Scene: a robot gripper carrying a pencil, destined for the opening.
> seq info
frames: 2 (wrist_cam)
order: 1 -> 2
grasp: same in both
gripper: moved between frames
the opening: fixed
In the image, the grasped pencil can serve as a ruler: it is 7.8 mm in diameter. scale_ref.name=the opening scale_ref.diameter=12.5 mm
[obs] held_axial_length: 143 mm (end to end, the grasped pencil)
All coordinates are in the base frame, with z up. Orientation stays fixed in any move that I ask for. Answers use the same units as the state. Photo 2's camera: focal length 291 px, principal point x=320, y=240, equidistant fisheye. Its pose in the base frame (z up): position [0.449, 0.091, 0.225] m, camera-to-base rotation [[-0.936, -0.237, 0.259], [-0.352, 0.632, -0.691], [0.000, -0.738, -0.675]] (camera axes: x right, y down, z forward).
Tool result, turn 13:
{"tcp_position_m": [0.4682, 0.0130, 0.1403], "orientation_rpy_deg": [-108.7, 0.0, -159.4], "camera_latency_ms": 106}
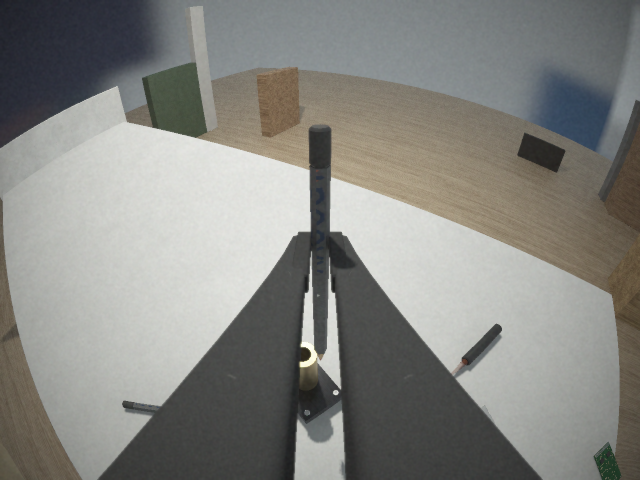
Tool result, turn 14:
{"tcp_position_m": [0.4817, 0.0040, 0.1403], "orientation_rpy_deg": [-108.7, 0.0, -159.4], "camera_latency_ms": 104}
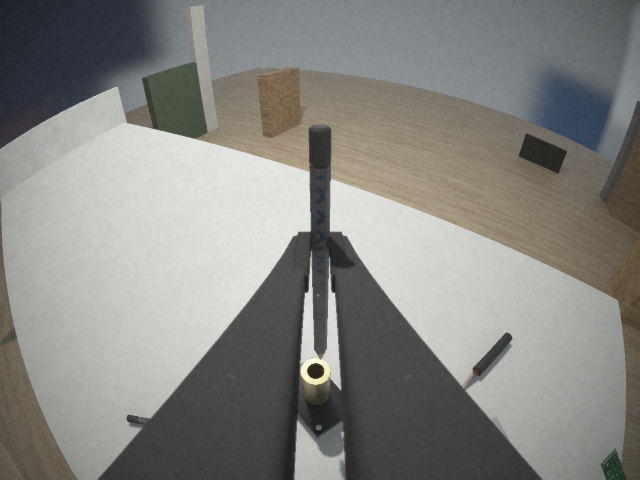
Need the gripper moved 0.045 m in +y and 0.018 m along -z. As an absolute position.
[0.4817, 0.0490, 0.1223]

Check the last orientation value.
[-108.7, 0.0, -159.4]

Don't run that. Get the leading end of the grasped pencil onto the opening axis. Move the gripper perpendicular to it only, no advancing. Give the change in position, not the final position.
[0.0031, 0.0014, 0.0000]
